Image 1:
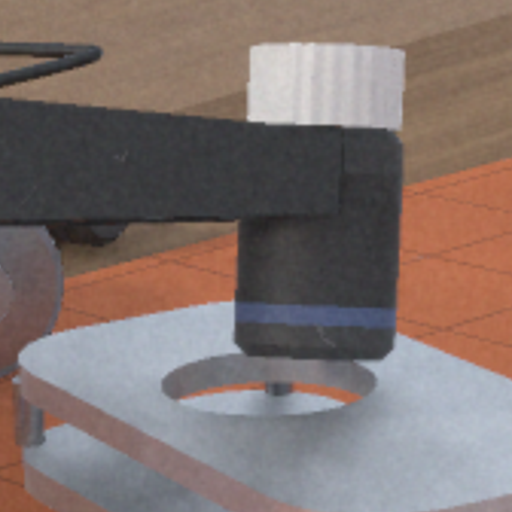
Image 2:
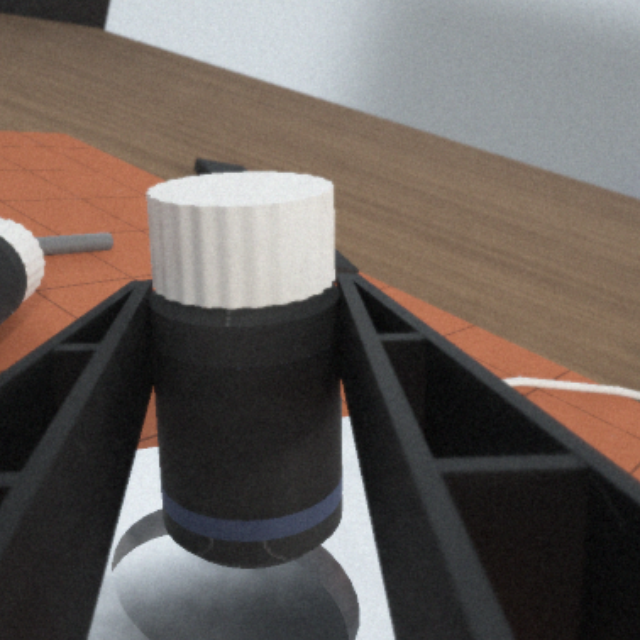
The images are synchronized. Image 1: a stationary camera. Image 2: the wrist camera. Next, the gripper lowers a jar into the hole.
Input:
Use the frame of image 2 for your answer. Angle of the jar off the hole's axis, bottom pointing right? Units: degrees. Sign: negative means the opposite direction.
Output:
16
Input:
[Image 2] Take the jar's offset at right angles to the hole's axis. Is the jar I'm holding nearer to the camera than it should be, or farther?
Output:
It's farther than it should be.
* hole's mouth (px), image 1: [268, 382]
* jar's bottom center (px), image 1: [313, 358]
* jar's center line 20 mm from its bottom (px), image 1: [319, 227]
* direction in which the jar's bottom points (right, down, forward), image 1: [-0.04, 1.00, 0.05]
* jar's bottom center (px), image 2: [253, 522]
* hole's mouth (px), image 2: [237, 580]
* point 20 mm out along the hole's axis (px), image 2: [274, 448]
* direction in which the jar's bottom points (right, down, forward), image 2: [0.03, 0.97, 0.23]
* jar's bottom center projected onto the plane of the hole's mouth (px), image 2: [246, 547]
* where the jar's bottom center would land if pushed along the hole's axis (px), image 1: [313, 384]
